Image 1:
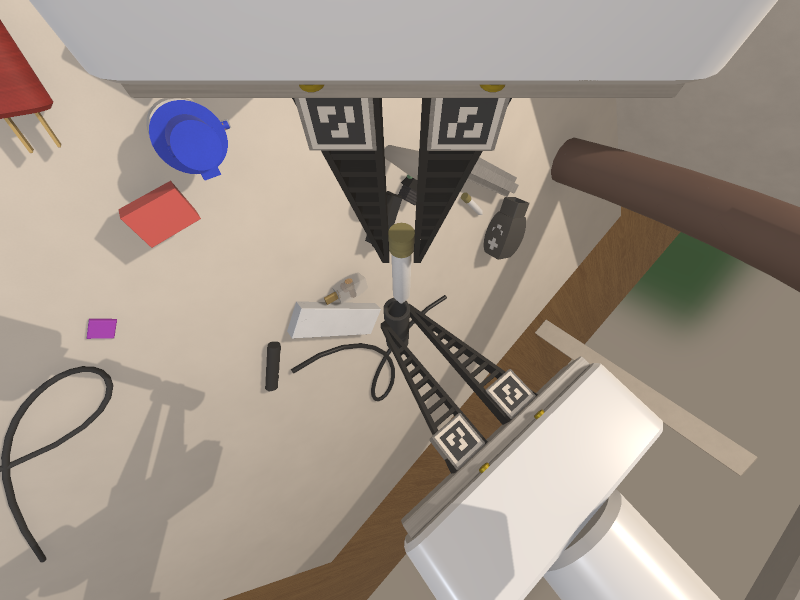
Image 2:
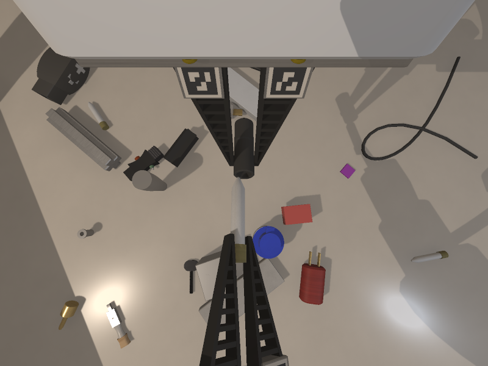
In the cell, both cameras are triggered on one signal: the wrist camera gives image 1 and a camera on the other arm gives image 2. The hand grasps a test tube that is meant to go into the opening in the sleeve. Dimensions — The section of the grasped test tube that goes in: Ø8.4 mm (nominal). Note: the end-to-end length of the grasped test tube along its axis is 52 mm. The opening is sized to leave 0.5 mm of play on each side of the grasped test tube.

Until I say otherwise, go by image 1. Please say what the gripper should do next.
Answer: Move the test tube 2 mm left and 3 mm closer to the camera. Then guide it straight in.
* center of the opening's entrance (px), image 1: (396, 308)
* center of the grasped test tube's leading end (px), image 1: (401, 301)
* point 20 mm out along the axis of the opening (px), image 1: (396, 286)
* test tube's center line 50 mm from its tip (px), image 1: (401, 235)
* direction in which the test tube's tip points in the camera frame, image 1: [0.00, 0.51, 0.86]
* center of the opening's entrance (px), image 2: (244, 175)
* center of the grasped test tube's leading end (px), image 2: (238, 177)
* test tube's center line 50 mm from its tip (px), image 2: (237, 259)
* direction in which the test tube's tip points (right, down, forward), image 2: [0.00, -0.92, 0.40]
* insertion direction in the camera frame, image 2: [0.00, -0.92, 0.40]
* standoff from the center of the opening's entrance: 2 mm
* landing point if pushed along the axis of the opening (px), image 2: (238, 175)
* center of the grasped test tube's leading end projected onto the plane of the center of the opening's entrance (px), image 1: (401, 303)

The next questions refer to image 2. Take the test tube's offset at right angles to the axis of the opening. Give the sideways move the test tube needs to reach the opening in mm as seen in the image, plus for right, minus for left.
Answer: +4 mm

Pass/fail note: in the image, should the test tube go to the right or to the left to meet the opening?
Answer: To the right
